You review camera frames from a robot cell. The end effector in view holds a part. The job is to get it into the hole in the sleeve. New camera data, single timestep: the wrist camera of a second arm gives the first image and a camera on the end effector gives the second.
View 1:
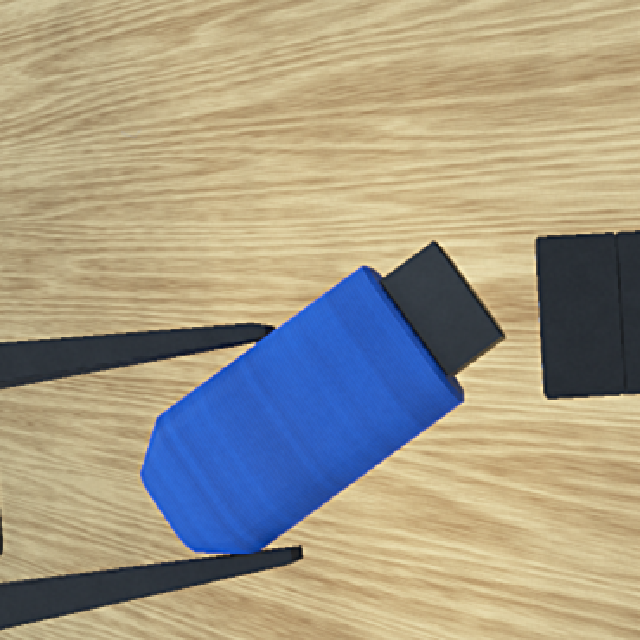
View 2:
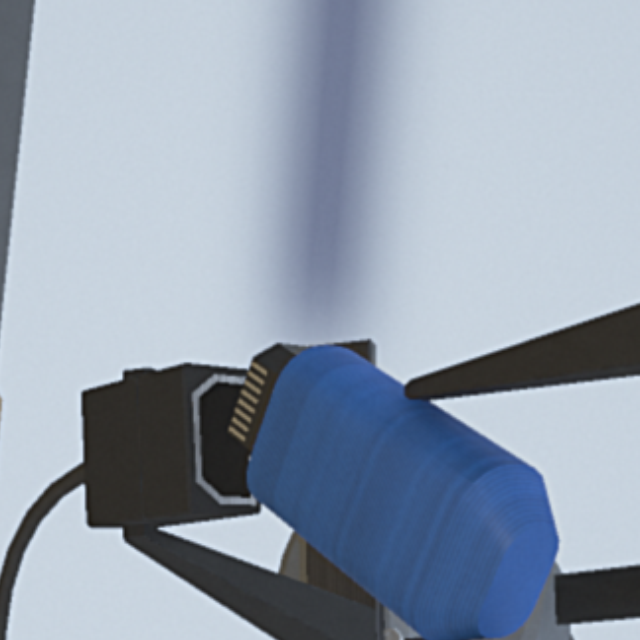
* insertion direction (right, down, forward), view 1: [1.00, -0.06, -0.03]

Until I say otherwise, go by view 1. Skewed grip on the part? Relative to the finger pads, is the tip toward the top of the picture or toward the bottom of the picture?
up
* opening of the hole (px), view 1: (540, 320)
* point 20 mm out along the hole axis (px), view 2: (329, 418)
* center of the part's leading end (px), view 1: (472, 290)
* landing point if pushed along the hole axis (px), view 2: (220, 406)

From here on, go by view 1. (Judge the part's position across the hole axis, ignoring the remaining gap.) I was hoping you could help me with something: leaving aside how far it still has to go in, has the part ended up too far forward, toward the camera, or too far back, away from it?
back

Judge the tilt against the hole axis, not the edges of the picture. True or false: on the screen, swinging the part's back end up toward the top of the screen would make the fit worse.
False

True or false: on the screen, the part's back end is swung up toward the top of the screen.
False
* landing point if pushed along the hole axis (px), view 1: (538, 286)
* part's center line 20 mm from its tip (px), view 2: (354, 463)
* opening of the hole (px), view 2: (224, 439)
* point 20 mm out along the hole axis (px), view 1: (386, 329)
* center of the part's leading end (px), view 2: (262, 396)
